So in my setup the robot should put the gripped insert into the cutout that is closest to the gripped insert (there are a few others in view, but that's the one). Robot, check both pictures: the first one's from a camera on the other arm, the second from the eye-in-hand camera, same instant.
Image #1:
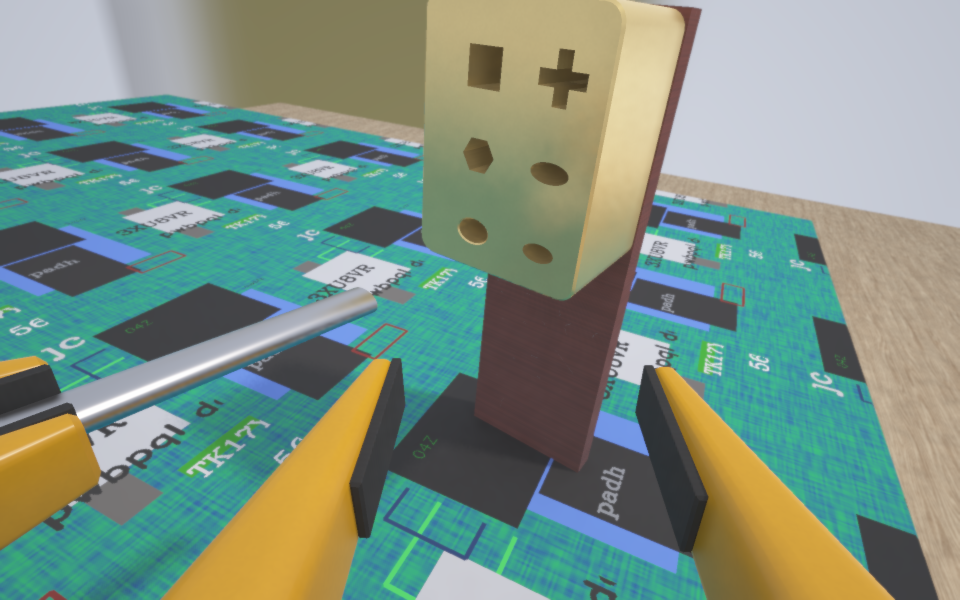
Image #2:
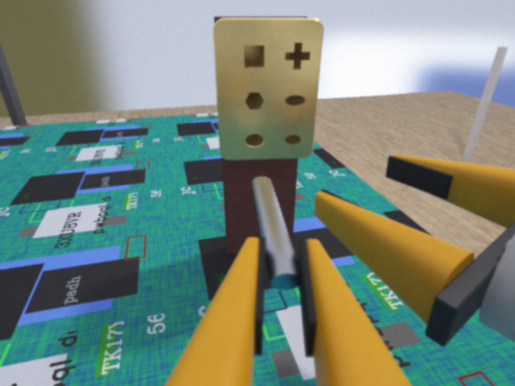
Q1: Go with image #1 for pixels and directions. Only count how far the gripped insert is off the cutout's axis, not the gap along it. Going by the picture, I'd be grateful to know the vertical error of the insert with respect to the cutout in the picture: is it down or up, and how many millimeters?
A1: Down, 4 mm
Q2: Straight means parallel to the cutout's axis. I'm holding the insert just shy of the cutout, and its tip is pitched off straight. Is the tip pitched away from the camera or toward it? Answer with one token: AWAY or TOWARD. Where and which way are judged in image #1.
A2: AWAY
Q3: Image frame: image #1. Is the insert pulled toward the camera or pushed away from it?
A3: pushed
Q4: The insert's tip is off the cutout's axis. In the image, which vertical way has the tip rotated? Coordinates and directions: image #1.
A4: Down
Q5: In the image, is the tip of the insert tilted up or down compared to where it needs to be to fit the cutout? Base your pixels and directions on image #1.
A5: down
